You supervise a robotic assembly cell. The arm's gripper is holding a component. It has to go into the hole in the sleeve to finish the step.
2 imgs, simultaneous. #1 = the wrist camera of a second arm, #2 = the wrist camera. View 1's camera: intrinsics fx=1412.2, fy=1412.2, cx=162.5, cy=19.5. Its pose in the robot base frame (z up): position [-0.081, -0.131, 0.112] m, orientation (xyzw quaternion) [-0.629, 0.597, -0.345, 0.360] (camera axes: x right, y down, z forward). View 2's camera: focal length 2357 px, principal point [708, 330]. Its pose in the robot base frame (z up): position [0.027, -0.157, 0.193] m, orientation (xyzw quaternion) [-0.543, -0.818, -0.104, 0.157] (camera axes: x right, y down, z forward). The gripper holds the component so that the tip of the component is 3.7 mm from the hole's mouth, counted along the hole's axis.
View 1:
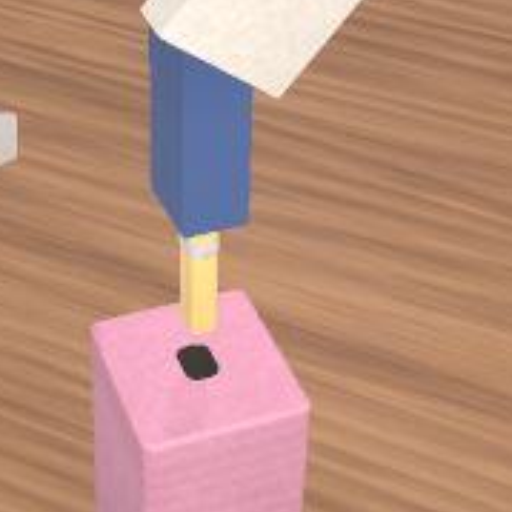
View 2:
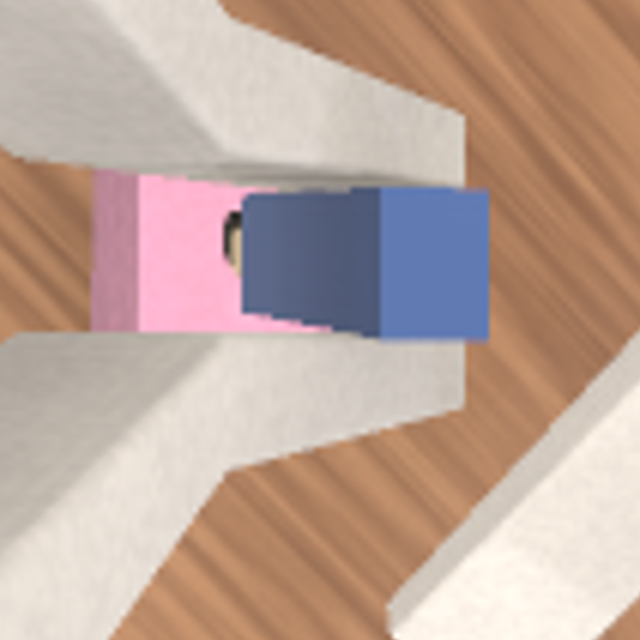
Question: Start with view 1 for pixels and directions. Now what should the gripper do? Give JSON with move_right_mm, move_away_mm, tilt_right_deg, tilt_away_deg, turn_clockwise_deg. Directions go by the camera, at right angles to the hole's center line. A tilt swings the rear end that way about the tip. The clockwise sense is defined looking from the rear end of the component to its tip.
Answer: {"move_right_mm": 0.0, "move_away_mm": -1.1, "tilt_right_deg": 1, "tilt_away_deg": -2, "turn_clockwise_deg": 1}
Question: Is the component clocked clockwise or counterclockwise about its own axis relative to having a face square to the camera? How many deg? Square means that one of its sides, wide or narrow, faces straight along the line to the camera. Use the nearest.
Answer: 21.6° counterclockwise
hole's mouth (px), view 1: [197, 361]
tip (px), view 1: [198, 320]
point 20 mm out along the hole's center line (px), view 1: [201, 171]
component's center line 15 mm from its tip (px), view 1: [199, 172]
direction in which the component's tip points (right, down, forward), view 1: [0.01, 0.88, 0.47]
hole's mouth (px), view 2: [245, 239]
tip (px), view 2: [249, 252]
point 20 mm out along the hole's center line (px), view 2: [305, 228]
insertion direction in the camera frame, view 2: [-0.37, 0.00, 0.93]
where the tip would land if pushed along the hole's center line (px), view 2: [240, 253]
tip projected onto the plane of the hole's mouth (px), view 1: [197, 352]
